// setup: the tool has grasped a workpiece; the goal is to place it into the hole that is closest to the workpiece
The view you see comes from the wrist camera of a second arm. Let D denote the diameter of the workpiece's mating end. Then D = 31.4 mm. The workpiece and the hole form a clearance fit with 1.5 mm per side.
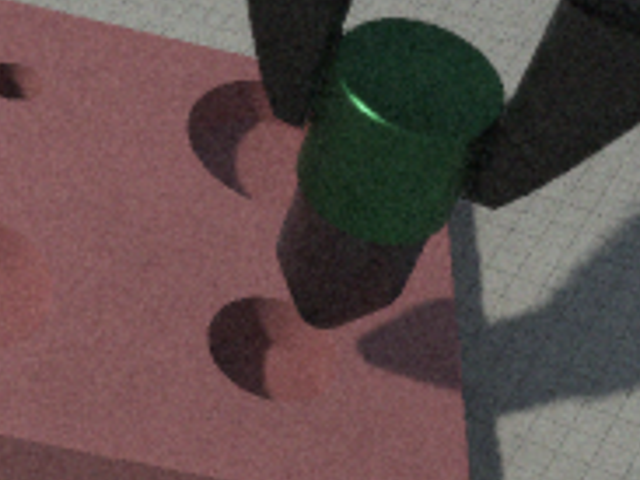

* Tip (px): (321, 308)
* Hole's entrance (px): (273, 347)
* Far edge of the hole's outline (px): (292, 303)
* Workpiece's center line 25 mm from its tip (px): (349, 242)
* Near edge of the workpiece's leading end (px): (313, 327)
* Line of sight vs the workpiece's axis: 41°
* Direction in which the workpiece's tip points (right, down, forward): [-0.19, 0.65, 0.74]
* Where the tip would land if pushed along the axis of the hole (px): (299, 359)
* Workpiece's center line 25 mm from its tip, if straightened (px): (352, 236)
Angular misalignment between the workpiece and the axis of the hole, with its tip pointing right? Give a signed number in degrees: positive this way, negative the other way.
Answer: 0
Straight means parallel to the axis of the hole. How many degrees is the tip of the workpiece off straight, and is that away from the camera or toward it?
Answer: 5°, away from the camera
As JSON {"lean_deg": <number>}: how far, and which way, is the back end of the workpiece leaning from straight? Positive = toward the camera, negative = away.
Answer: {"lean_deg": 5}
